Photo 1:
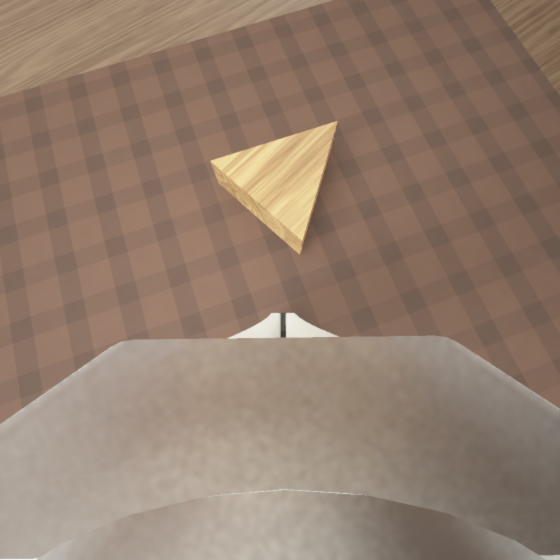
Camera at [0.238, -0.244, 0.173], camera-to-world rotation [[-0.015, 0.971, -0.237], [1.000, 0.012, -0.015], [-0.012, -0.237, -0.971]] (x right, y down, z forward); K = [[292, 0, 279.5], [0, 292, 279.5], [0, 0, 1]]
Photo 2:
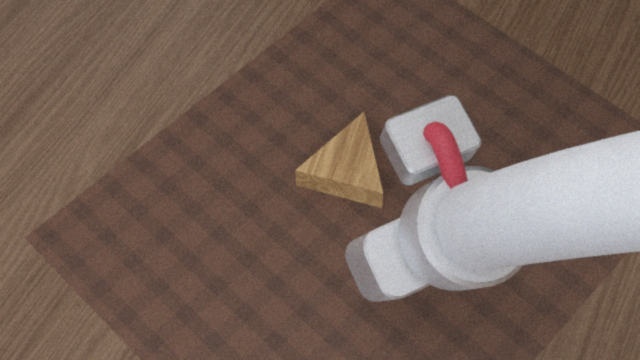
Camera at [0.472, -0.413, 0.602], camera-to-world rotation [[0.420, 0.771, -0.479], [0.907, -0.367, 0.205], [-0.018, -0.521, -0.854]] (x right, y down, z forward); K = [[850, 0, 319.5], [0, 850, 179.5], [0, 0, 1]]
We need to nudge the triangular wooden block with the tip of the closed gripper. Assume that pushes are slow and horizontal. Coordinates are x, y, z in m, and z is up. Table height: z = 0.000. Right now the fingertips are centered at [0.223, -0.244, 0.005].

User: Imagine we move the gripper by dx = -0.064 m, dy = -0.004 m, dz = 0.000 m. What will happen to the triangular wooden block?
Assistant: It slides, and turns counterclockwise by about 15° (seen from above).

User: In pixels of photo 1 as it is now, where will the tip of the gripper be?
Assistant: [278, 220]
